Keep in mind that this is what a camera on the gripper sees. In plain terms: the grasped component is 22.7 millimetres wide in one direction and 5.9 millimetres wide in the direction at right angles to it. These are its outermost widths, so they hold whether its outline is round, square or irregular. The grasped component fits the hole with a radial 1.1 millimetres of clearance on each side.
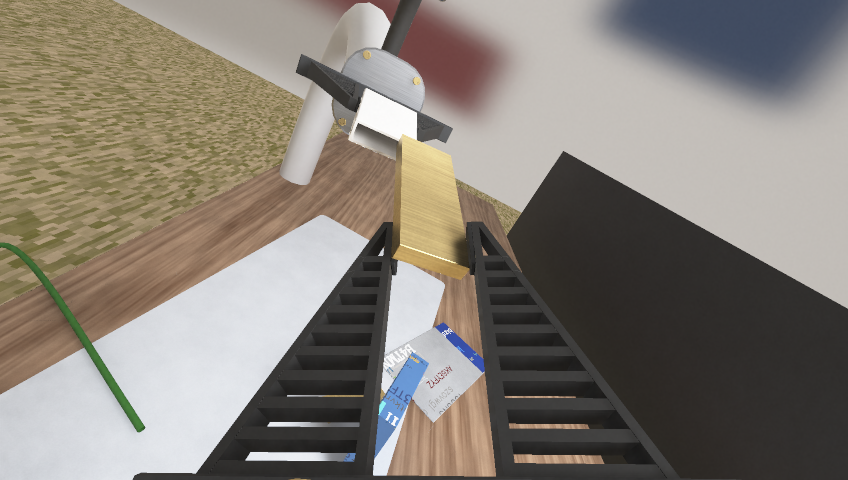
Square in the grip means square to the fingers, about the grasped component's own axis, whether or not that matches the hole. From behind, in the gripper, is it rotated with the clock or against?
with

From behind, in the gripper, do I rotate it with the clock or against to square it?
against

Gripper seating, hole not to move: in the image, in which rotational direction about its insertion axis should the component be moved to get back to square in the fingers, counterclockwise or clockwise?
Counterclockwise

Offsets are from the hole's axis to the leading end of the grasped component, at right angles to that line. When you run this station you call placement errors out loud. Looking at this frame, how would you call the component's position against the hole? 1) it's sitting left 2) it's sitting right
2

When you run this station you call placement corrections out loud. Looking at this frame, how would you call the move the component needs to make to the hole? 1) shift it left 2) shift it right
1

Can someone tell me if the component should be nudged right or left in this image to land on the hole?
It should be nudged left.

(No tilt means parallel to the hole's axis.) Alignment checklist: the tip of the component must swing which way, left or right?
right

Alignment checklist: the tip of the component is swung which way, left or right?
left

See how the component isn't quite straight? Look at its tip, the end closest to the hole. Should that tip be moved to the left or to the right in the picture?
Right
